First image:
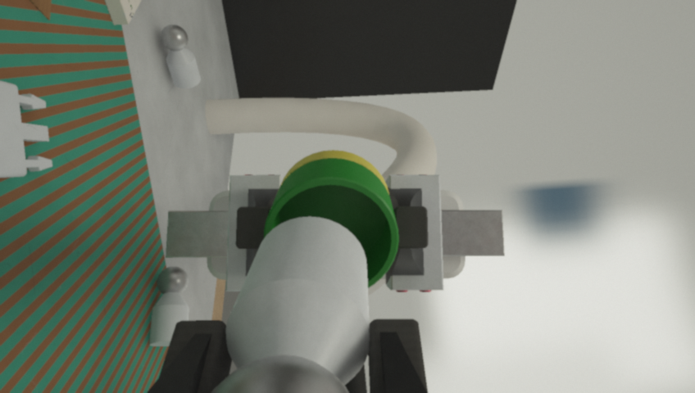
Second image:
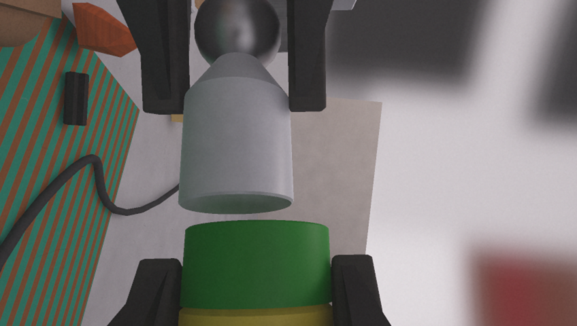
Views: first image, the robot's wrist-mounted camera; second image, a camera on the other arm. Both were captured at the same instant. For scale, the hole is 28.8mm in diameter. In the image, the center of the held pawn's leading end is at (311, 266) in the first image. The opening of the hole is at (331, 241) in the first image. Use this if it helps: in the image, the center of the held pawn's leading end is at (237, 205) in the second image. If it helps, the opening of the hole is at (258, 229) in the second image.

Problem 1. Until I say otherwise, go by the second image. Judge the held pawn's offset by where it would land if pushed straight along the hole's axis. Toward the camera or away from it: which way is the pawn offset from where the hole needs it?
Toward
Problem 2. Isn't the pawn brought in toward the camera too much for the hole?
Yes
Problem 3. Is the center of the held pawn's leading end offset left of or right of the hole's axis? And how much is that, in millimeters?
left, 4.9 mm
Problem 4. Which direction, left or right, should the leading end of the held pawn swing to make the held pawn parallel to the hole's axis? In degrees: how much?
left, 1.3 degrees
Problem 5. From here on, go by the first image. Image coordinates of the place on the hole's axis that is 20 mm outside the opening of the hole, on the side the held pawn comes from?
(328, 288)
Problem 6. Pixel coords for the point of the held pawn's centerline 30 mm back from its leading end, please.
(294, 359)
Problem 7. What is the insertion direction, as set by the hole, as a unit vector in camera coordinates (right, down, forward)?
[-0.02, -0.35, 0.94]
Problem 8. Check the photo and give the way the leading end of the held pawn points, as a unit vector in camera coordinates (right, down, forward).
[0.01, -0.35, 0.94]
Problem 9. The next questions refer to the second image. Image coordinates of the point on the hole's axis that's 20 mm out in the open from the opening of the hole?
(259, 147)
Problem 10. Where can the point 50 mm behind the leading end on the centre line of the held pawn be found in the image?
(238, 21)
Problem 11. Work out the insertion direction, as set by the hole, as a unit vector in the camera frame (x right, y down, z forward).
[0.02, 0.95, -0.32]
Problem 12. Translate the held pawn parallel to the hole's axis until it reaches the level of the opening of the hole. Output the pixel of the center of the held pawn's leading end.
(236, 227)
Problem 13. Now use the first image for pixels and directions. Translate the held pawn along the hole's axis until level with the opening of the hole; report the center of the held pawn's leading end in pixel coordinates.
(313, 255)
